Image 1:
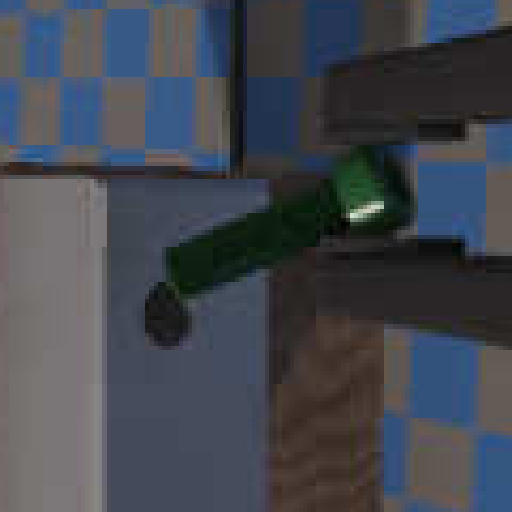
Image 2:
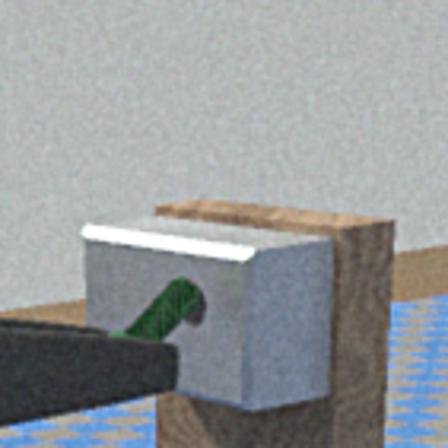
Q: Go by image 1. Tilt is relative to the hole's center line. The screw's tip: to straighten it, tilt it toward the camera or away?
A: Away, by 19°.
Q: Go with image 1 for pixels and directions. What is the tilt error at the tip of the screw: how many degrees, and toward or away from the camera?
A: 19° toward the camera
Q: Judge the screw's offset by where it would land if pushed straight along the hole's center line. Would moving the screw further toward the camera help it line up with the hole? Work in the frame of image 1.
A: No
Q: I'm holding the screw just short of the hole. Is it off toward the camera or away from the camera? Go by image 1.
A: It's off toward the camera.
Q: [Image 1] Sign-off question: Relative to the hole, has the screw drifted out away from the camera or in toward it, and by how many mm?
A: In toward the camera, 3.5 mm
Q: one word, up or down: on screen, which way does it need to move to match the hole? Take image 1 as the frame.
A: down
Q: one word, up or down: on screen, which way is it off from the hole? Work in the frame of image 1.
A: up
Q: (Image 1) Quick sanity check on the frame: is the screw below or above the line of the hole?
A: Above
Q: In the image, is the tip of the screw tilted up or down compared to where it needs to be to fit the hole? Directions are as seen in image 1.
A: down
